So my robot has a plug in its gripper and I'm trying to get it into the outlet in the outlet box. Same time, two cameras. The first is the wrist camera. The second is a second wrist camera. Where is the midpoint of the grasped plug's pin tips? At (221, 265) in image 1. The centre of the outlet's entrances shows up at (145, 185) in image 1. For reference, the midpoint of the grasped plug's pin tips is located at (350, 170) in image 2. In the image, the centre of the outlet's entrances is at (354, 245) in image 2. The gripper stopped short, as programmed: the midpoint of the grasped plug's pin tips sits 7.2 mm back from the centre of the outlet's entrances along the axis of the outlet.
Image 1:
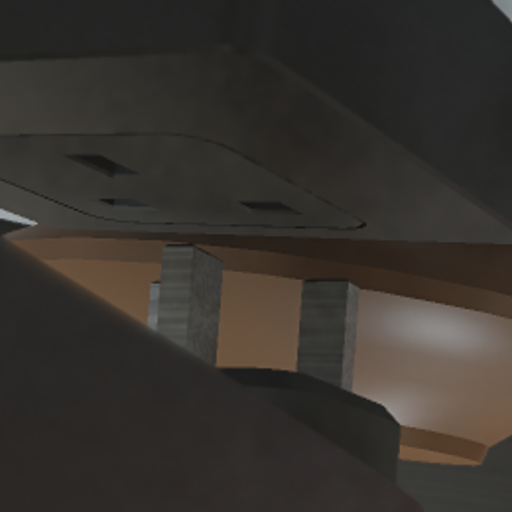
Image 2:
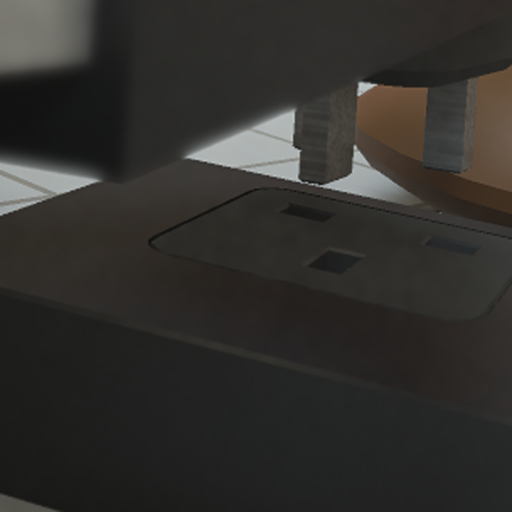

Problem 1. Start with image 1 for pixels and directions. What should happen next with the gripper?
Swing the plug's tail end 3.8° to the left and 2.9° away from the viewer, pivoting on its tip. Twist it 7.8° anticlockwise, as seen from its tail end. Move the plug 10 mm to the left and 5 mm toward the viewer. Then slide it straight in.
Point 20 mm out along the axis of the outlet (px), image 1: (122, 350)
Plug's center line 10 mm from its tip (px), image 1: (215, 345)
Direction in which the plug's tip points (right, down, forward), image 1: [0.07, -1.00, 0.02]
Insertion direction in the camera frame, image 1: [0.14, -0.99, -0.01]
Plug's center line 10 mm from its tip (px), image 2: (356, 100)
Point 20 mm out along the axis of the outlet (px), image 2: (376, 97)
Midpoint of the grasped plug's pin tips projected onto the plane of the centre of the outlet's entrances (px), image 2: (343, 219)
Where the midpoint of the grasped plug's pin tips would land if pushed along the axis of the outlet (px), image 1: (229, 208)
